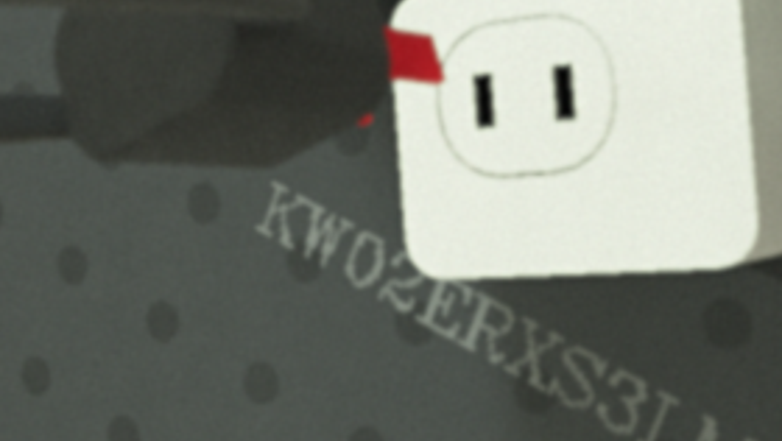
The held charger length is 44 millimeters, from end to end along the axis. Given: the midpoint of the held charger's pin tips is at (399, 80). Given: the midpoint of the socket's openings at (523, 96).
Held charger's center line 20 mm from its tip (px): (290, 67)
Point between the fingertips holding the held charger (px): (185, 63)
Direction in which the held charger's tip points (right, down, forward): [0.63, 0.05, 0.77]
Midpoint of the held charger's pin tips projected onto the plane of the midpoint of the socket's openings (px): (512, 87)
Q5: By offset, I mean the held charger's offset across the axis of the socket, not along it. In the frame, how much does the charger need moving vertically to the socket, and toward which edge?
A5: 1.3 mm, toward the bottom edge
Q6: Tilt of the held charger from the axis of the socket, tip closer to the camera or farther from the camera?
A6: Closer
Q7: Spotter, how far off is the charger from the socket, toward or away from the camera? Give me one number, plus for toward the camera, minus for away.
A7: -1.8 mm
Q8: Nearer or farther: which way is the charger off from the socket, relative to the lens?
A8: Farther
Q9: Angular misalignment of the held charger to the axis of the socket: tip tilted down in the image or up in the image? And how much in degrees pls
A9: 3 degrees down
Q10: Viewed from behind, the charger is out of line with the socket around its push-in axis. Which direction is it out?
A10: Counterclockwise
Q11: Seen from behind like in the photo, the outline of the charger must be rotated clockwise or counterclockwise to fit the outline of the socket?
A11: clockwise
